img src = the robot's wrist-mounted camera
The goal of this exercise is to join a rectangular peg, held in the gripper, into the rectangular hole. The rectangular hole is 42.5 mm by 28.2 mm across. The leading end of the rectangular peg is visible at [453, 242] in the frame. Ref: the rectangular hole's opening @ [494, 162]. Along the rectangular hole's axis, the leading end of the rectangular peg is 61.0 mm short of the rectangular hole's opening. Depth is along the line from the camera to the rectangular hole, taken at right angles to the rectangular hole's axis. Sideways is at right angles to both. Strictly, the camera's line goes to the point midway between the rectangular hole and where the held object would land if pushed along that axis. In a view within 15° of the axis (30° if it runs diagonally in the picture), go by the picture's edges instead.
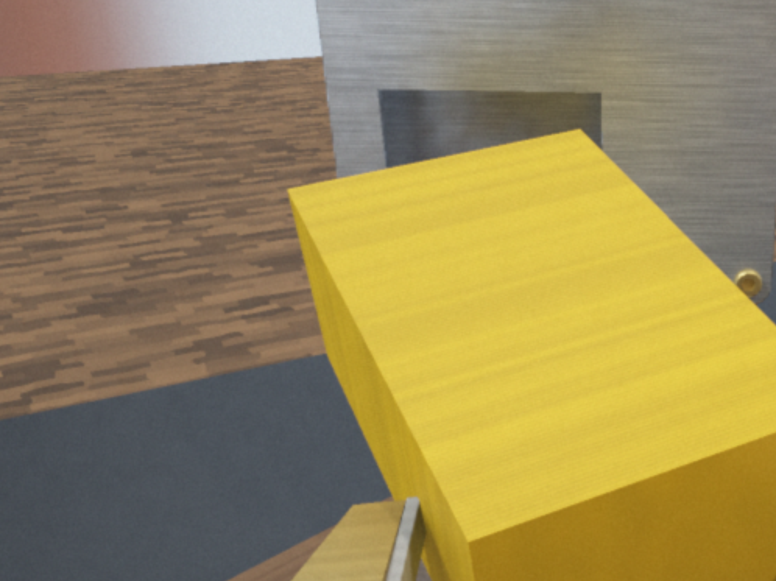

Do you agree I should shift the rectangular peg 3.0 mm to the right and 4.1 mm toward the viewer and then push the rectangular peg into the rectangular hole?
Not yet. That move goes the wrong way. Swing the rectangular peg's tail end 26 deg to the left and 4 deg toward the viewer, pivoting on its tip. Turn it 4 deg clockwise, as seen from its tail end. Move the rectangular peg 3.0 mm to the right and 4.1 mm away from the viewer. Then guide it straight in.

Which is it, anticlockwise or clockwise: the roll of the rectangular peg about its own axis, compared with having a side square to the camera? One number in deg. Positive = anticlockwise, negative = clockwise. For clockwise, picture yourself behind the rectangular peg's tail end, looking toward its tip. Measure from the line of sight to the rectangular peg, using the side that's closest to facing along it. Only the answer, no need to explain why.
-23

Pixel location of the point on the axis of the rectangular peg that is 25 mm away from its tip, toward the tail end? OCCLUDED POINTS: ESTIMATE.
[516, 332]

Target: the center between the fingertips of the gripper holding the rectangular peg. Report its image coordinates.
[631, 494]

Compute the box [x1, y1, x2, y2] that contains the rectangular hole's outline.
[377, 89, 602, 230]

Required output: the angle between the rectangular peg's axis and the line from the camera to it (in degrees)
34

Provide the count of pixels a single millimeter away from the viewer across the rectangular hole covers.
4.9

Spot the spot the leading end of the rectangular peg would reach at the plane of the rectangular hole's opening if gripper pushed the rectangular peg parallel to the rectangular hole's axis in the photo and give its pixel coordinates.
[485, 138]

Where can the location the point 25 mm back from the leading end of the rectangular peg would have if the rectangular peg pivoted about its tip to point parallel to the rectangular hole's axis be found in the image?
[433, 308]

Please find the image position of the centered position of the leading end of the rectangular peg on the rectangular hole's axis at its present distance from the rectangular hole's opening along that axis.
[466, 273]
